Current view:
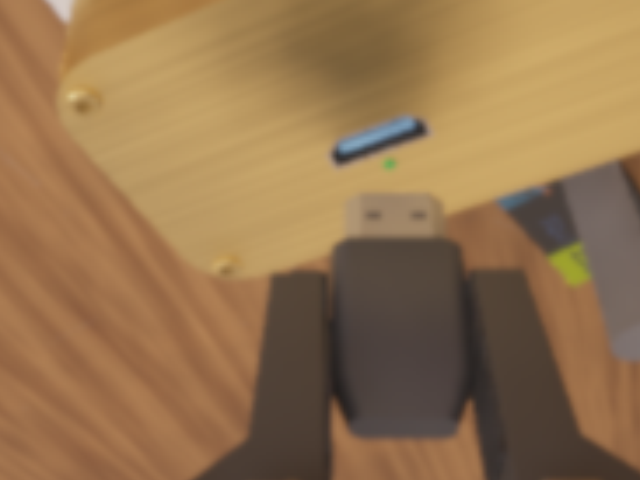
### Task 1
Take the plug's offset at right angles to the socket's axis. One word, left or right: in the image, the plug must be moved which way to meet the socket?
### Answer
left
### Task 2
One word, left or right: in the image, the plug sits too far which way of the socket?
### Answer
right
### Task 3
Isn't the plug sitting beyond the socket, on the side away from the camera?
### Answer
Yes
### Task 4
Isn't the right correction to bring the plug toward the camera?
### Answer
Yes
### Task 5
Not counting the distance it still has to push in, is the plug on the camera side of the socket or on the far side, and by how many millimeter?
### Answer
On the far side, 5.1 mm.
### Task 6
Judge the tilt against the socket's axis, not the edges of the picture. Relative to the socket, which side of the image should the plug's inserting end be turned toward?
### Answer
Left
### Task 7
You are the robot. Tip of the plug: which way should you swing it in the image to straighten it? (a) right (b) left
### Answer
b
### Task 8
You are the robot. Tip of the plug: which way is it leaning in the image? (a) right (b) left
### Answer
a
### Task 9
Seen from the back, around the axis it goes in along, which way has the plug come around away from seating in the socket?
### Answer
Clockwise
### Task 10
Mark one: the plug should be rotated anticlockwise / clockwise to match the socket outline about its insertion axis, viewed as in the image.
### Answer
anticlockwise
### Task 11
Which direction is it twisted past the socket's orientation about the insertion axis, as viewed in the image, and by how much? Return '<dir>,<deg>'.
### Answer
clockwise,23.8
